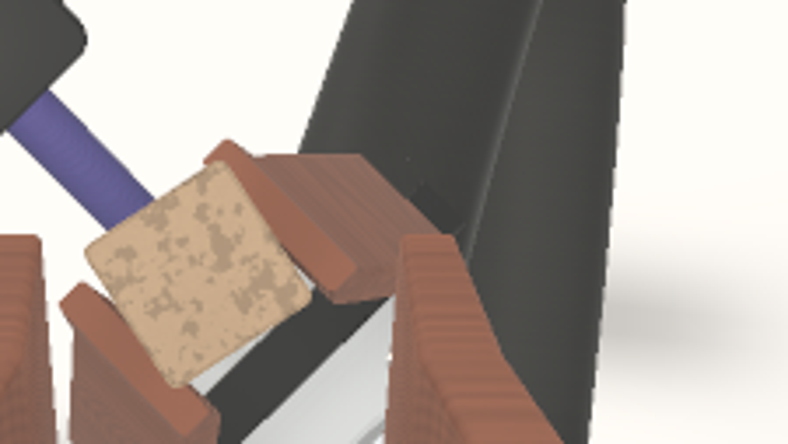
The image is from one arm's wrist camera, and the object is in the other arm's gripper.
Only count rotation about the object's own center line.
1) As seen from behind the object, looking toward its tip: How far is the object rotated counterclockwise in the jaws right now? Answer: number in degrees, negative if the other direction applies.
11

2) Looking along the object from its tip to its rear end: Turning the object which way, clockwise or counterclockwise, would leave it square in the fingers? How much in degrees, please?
counterclockwise, 11°

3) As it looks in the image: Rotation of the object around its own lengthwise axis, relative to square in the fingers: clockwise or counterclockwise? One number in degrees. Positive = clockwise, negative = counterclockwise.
11
